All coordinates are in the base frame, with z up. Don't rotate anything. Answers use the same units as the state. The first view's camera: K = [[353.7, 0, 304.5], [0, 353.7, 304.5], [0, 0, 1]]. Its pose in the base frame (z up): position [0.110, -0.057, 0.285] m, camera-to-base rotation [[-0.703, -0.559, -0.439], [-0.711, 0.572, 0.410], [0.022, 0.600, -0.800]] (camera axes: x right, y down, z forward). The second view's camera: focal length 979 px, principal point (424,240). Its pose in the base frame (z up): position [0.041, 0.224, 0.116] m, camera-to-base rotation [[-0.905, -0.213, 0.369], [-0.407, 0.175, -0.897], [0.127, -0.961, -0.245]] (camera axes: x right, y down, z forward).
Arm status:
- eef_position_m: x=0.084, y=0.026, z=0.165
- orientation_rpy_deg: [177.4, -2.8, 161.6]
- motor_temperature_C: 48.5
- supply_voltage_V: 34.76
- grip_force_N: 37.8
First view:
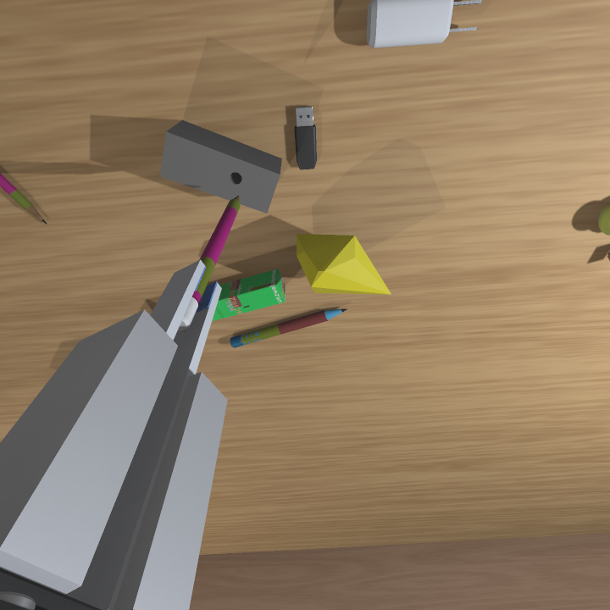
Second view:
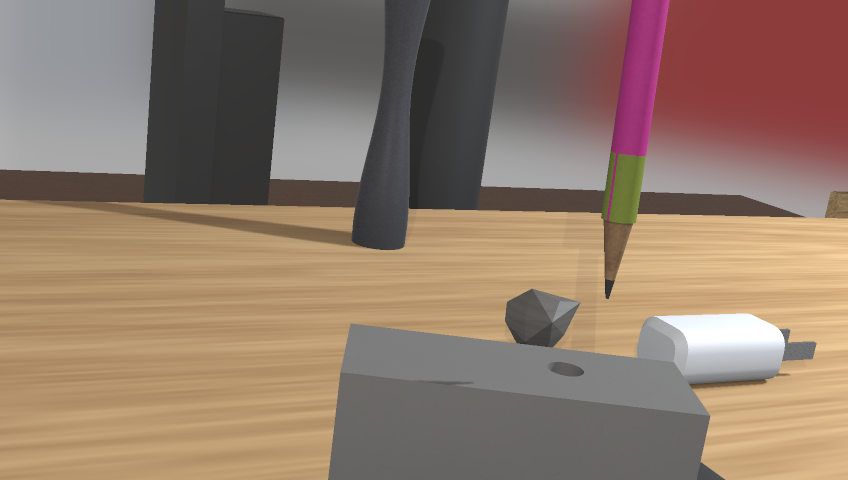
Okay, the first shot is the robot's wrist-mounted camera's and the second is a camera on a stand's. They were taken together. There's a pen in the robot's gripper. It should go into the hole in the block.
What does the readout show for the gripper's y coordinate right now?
0.026 m
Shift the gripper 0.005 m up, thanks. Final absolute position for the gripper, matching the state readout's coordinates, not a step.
x=0.084, y=0.026, z=0.170
